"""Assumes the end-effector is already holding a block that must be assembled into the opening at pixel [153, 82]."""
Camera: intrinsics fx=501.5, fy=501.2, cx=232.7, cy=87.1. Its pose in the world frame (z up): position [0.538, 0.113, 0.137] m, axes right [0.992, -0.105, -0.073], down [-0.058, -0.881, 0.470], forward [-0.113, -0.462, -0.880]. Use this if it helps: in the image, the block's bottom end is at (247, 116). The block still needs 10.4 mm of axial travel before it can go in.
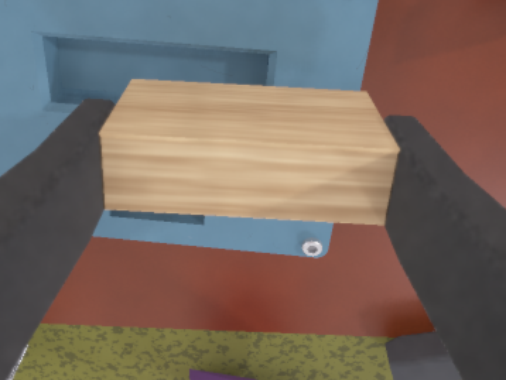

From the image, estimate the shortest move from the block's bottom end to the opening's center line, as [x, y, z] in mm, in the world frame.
[-26.1, 6.3, 0.0]

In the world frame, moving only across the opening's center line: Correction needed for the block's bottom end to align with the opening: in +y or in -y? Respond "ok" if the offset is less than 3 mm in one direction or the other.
+y

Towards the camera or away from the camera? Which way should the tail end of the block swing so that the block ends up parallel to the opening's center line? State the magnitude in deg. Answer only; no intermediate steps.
7 degrees away

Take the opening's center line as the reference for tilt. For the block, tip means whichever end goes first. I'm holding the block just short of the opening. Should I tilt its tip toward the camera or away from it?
Toward the camera.

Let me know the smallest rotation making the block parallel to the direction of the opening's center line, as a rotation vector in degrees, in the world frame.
[6, -3, 0]
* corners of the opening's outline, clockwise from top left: (39, 38), (269, 57), (262, 124), (48, 105)
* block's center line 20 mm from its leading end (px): (246, 154)
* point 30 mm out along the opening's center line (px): (125, 143)
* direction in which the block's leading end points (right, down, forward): [0.03, -0.37, 0.93]
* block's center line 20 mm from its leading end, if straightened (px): (242, 162)
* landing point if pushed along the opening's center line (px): (248, 96)
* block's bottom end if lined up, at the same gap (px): (145, 101)
